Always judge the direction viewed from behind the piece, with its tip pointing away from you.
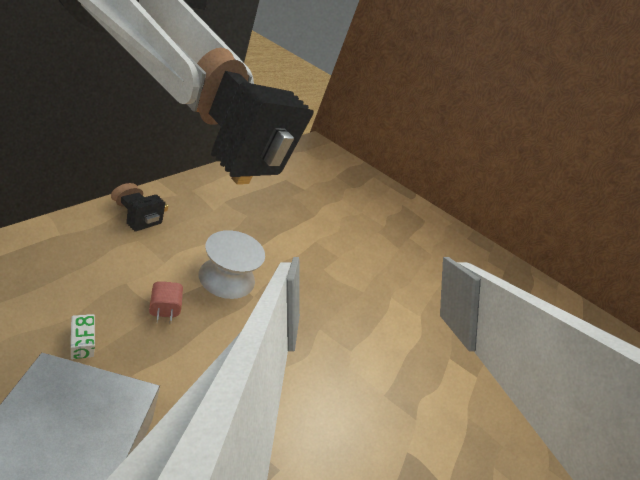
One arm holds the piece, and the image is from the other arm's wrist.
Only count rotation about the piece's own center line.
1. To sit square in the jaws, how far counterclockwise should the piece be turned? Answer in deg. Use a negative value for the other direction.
-7
